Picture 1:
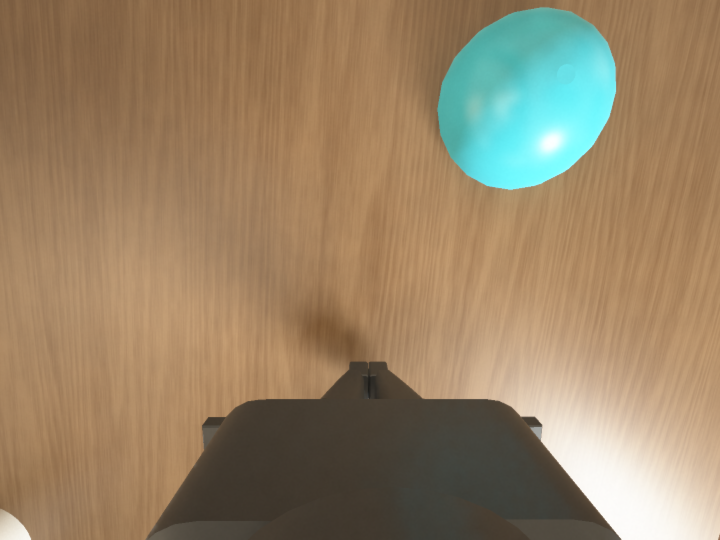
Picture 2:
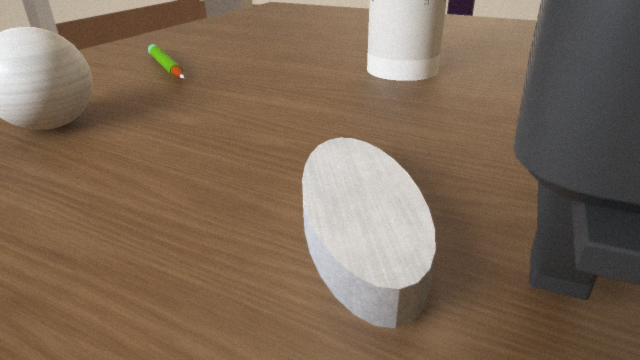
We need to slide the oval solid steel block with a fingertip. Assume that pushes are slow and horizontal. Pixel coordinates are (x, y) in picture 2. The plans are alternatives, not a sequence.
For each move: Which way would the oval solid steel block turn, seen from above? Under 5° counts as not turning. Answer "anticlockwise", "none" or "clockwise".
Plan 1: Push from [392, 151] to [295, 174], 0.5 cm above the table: anticlockwise
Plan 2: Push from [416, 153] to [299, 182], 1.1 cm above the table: anticlockwise
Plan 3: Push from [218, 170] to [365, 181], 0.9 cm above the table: clockwise
